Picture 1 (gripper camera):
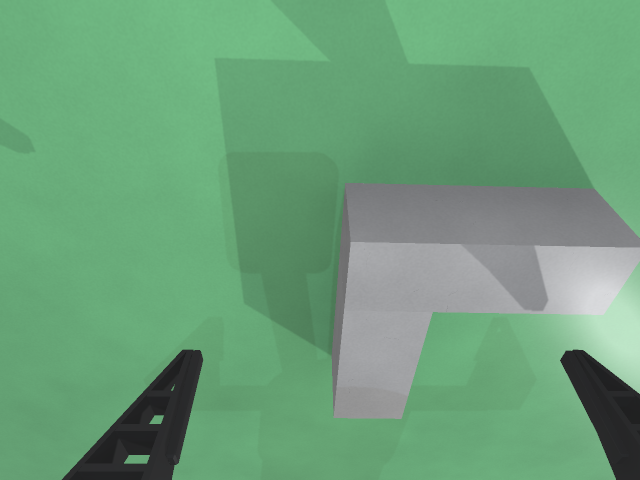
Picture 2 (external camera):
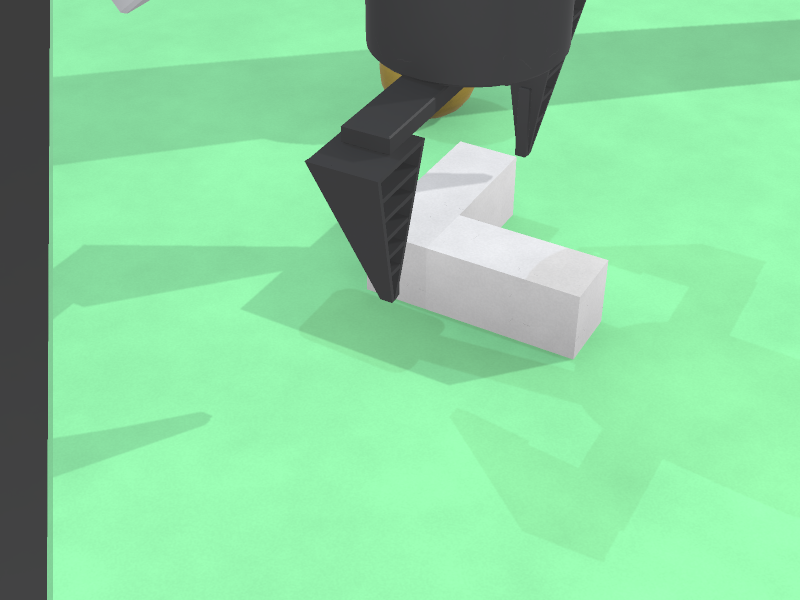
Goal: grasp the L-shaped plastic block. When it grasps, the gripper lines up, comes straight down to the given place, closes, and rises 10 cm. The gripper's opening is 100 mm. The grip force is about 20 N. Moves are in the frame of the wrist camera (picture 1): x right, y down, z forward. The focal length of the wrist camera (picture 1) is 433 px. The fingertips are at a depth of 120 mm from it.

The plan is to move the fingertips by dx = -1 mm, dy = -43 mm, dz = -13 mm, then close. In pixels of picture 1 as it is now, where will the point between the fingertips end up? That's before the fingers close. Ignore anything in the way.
(385, 194)

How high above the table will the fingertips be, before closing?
18 mm

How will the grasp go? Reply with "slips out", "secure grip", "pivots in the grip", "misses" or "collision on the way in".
misses
